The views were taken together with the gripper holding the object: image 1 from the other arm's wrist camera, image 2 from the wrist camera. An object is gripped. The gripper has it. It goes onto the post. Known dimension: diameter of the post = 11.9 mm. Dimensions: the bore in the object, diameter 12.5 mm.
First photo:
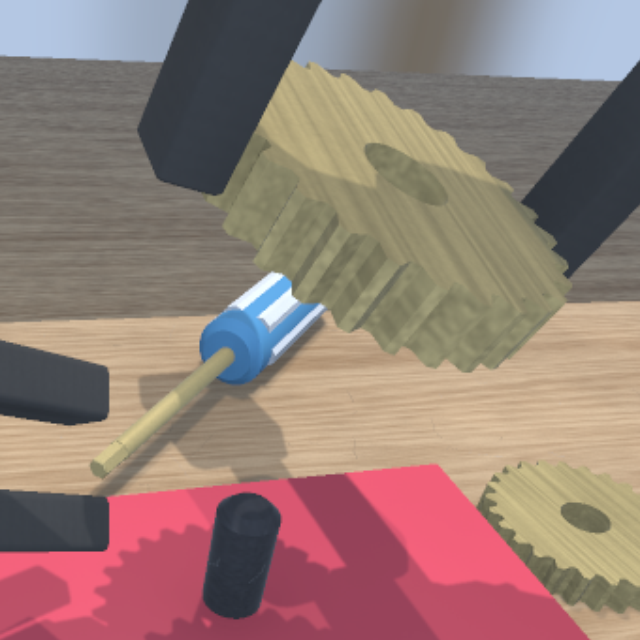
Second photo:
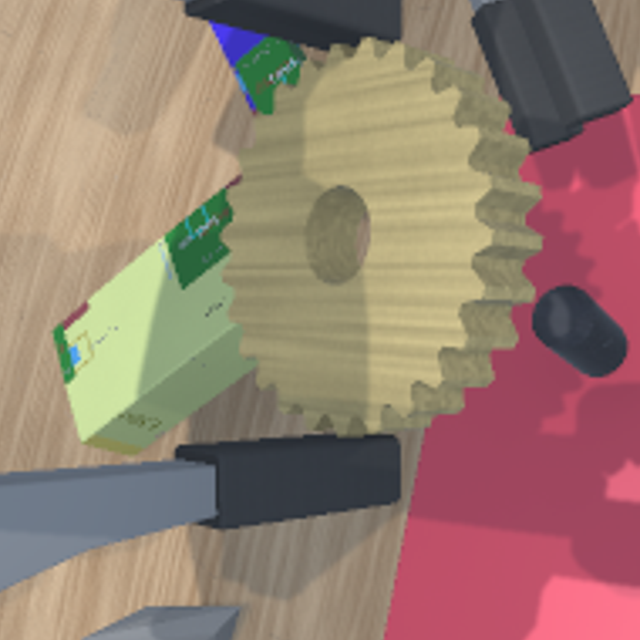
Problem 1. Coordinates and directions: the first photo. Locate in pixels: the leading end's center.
(363, 236)
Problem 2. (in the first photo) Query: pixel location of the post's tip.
(250, 506)
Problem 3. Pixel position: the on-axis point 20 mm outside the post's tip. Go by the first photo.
(270, 410)
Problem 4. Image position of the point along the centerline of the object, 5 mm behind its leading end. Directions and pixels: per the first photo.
(386, 203)
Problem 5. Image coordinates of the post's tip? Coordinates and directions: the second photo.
(559, 313)
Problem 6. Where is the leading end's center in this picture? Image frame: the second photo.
(388, 240)
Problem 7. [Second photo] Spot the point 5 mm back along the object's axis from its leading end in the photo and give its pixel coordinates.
(360, 237)
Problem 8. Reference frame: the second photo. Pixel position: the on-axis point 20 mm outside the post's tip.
(517, 277)
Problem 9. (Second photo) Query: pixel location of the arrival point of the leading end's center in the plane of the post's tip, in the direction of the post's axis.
(525, 340)
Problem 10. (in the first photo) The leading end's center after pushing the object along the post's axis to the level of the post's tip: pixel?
(289, 522)
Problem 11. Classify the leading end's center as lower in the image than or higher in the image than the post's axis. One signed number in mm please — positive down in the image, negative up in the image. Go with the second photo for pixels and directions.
4.0
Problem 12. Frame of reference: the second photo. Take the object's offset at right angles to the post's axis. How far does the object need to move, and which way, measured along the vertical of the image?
4.0 mm toward the top
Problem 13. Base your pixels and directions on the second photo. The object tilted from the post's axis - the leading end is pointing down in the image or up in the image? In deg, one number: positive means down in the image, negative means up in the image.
-12
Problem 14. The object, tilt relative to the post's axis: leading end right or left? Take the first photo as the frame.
Left
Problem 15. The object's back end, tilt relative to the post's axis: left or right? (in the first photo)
Right
